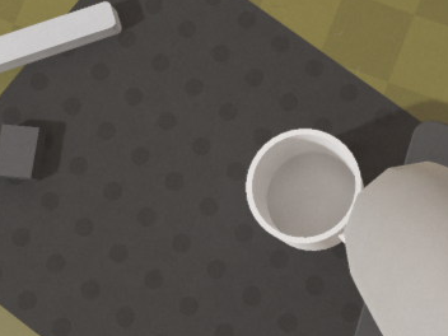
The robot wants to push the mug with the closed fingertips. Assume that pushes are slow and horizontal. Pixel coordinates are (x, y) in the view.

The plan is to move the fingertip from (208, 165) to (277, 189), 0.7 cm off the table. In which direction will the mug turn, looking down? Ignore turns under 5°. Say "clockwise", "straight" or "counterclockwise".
straight
